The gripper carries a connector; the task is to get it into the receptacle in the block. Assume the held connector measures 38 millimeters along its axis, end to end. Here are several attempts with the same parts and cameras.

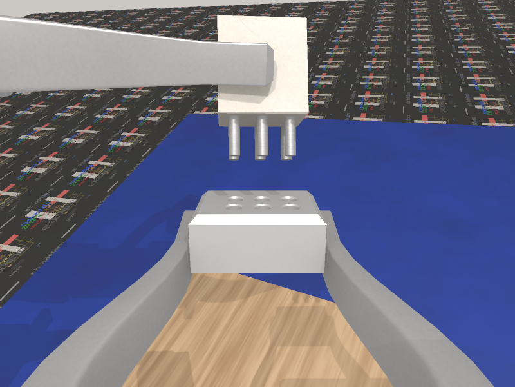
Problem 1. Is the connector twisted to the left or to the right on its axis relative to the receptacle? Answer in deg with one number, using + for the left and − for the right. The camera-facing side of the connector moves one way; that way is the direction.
-4.9
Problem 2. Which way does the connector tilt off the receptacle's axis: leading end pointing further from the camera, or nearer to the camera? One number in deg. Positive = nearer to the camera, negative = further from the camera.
19.2
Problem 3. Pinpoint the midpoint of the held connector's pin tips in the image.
(261, 157)
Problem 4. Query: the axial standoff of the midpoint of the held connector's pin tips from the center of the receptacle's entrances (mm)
12.1 mm

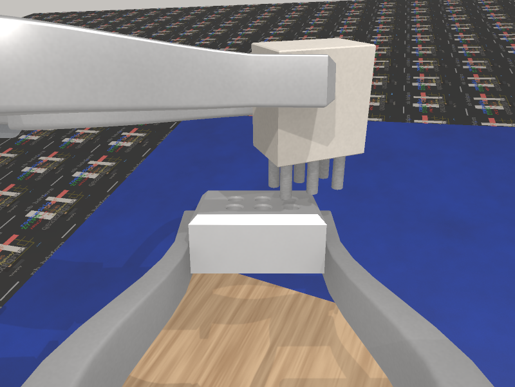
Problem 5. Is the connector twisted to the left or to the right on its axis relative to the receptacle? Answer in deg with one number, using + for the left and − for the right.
-21.2
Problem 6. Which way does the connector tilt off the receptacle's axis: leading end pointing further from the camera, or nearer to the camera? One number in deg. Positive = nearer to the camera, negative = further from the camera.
-10.9
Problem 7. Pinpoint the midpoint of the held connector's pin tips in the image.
(305, 186)
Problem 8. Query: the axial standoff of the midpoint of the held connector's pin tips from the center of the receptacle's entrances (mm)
4.9 mm

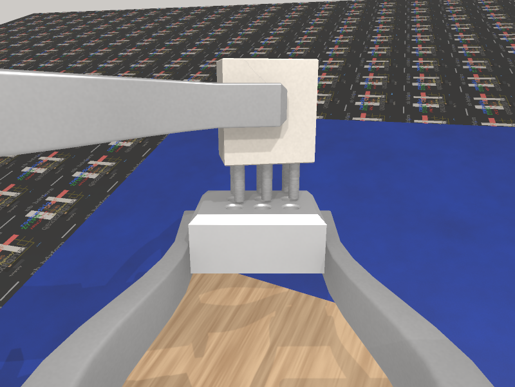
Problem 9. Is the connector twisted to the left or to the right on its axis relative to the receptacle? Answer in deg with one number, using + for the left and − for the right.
-10.5
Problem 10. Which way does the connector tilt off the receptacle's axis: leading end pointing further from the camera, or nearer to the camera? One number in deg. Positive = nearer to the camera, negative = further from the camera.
0.0
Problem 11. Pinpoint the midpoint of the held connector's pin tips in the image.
(264, 195)
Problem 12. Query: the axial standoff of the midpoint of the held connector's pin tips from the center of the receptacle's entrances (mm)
0.9 mm

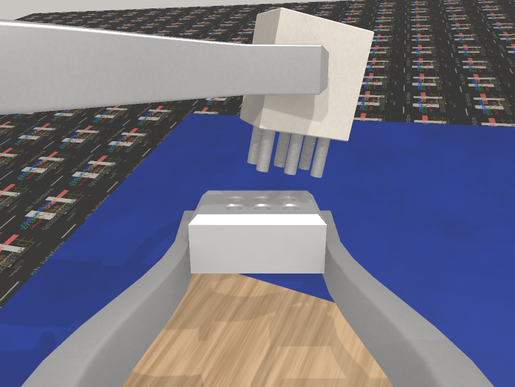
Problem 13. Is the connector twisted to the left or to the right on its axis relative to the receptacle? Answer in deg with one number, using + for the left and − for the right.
-18.8
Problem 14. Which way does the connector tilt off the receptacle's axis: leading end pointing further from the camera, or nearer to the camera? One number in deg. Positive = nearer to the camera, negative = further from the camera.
0.5
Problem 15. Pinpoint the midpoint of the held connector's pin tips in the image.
(284, 169)
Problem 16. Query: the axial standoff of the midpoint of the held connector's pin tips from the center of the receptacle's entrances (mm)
10.3 mm

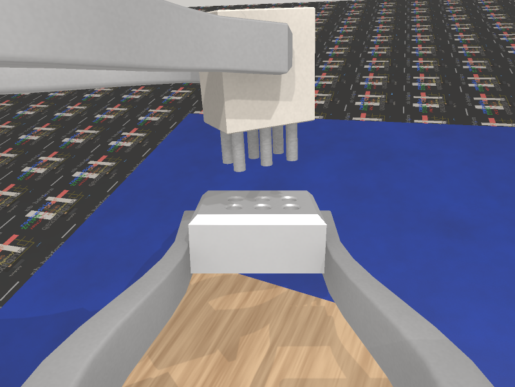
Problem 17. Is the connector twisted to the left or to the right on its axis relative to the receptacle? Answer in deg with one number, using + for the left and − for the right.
-25.8
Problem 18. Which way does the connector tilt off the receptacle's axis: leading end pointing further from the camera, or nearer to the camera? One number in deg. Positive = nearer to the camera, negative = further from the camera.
-6.5
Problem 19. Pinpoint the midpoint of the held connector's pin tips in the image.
(260, 160)
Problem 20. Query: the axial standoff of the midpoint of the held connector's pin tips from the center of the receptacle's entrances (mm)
12.3 mm
